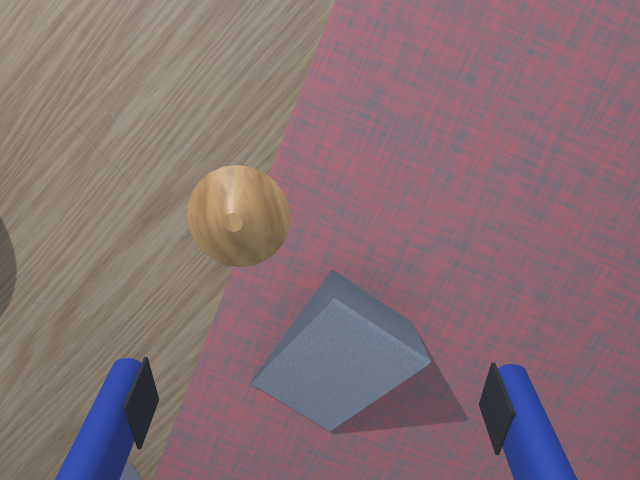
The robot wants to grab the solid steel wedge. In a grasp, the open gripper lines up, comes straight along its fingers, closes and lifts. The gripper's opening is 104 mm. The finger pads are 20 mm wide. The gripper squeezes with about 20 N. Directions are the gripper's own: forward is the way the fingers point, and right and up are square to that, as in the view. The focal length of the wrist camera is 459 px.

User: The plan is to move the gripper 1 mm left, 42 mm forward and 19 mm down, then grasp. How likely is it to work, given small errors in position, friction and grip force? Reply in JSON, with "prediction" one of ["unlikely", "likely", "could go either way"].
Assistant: {"prediction": "unlikely"}

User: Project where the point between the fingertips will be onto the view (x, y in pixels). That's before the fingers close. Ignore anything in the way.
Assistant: [316, 330]

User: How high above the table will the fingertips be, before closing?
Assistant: 41 mm
